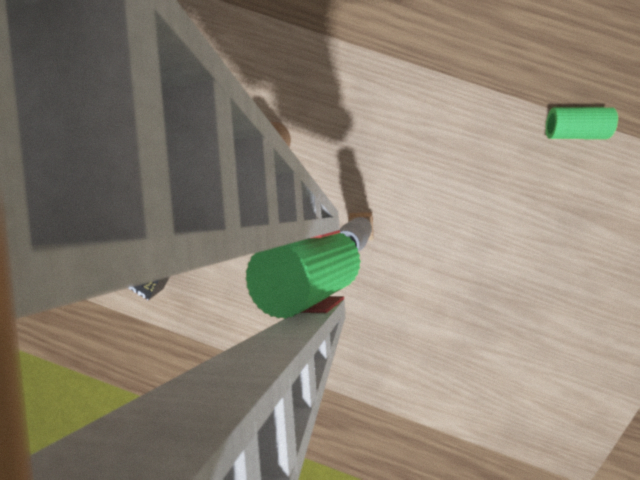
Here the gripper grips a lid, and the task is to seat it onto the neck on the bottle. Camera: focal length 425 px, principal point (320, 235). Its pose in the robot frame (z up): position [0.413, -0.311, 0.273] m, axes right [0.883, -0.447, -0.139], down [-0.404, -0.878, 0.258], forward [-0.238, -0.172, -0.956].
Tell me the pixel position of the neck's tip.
(345, 245)
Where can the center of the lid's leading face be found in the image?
(332, 259)
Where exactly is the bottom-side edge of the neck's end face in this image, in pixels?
(345, 259)
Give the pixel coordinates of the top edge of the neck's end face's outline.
(345, 230)
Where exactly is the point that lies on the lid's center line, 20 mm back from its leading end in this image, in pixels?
(299, 272)
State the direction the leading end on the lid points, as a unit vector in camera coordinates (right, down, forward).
[0.44, -0.11, 0.89]
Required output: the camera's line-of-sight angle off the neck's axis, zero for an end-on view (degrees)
8
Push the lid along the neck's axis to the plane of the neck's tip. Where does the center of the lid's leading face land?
(346, 245)
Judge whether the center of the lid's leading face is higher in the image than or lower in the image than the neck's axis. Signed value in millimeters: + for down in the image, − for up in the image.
0
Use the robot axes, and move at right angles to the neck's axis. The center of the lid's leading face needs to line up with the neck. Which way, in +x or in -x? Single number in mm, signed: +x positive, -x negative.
0
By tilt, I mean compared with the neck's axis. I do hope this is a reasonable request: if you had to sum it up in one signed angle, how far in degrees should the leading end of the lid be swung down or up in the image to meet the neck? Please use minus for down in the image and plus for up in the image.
-2°
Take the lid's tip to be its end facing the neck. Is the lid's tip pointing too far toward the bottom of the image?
No
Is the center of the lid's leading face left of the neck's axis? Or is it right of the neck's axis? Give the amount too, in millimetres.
0 mm
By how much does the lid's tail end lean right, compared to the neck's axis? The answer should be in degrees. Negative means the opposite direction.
-17
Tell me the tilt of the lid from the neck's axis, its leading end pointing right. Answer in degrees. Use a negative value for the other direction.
17
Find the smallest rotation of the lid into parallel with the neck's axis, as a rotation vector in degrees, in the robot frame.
[5, 16, -3]
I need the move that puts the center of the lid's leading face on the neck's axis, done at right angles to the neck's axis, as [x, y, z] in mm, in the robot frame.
[-0.3, 0.2, 0.0]
